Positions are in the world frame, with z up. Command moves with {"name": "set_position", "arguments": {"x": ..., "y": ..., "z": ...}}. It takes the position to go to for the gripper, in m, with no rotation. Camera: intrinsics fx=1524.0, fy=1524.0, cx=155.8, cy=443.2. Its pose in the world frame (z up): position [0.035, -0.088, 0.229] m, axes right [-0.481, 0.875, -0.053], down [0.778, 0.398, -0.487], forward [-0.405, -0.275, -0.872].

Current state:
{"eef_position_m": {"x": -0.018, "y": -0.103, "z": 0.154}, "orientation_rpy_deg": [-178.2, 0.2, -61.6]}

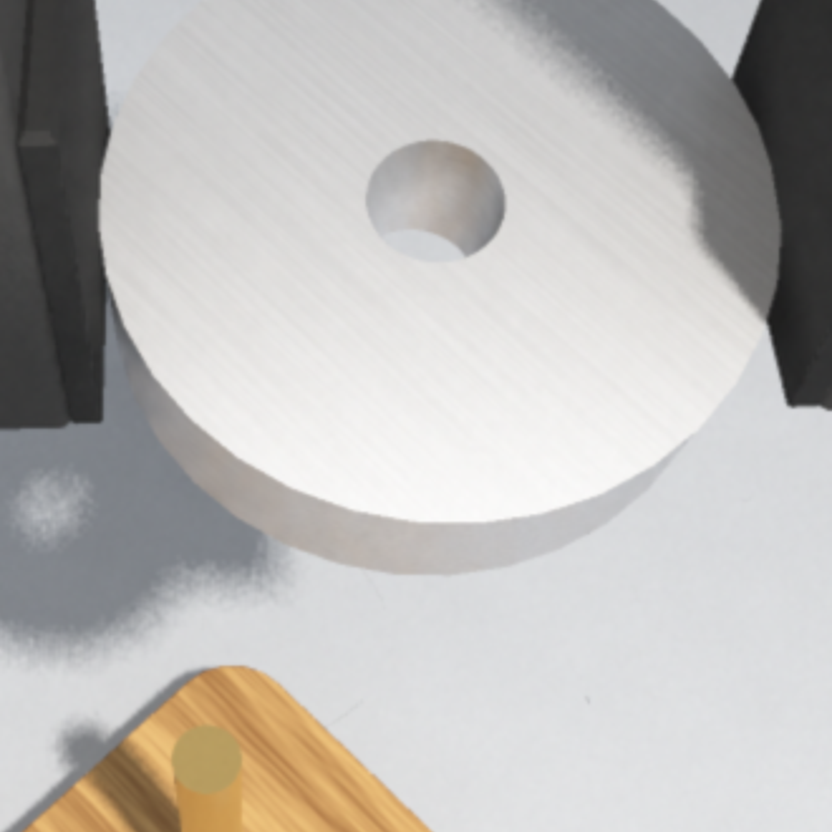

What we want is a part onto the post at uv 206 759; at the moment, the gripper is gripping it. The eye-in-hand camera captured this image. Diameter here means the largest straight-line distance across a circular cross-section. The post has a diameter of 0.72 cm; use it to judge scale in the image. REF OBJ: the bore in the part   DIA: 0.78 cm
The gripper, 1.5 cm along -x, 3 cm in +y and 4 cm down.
{"name": "set_position", "arguments": {"x": -0.033, "y": -0.073, "z": 0.114}}

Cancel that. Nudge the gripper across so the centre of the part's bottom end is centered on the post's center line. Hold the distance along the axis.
{"name": "set_position", "arguments": {"x": -0.004, "y": -0.112, "z": 0.154}}

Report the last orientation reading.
[-178.2, 0.2, -61.6]
